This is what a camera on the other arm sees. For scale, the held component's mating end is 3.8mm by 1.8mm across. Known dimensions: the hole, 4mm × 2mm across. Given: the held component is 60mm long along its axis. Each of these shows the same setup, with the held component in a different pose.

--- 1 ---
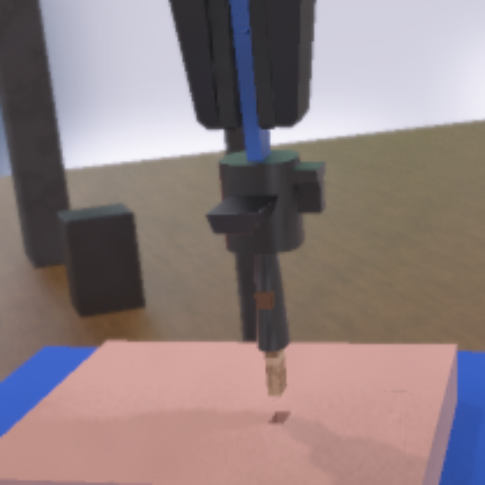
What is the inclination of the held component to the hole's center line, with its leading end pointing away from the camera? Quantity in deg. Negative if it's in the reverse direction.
0.0
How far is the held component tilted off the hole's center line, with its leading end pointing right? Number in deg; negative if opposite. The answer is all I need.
0.0
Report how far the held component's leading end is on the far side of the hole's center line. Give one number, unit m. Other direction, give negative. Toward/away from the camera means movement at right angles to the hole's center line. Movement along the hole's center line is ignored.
0.0000

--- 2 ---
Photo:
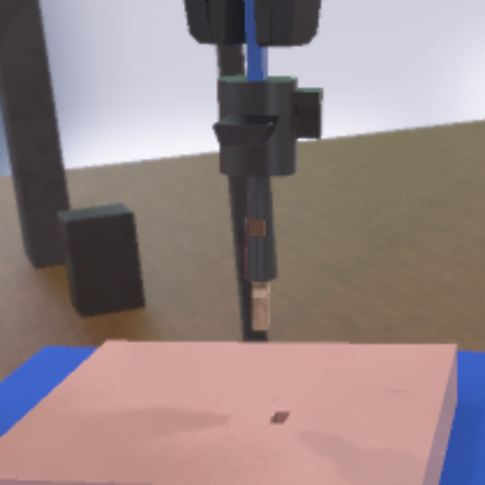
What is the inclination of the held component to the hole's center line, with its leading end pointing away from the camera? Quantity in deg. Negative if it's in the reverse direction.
-1.4
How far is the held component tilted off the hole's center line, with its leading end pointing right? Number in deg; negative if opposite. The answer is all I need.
-3.7
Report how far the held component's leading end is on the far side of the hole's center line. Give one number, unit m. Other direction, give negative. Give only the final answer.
0.0002

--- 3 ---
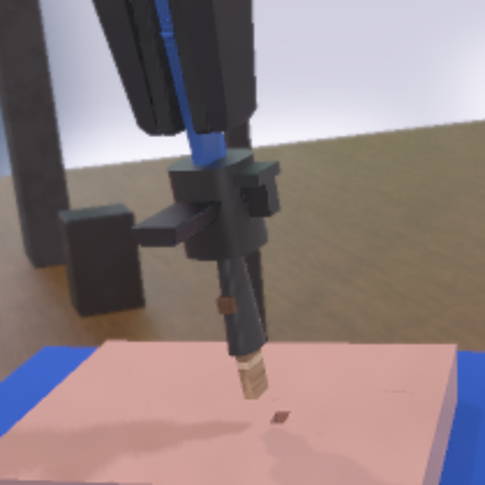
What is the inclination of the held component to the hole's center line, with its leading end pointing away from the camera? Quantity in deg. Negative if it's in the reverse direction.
2.2
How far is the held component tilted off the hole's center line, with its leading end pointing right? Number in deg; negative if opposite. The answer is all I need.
5.6
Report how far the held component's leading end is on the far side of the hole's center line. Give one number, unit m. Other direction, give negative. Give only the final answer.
-0.0026

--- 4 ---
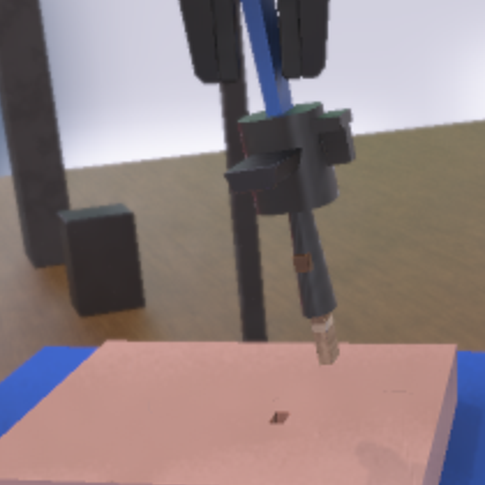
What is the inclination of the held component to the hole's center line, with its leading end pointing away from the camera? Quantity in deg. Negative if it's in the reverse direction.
-1.4
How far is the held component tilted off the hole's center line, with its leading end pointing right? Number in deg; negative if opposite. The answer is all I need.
7.5
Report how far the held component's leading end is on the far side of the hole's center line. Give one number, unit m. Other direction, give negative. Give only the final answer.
-0.0064
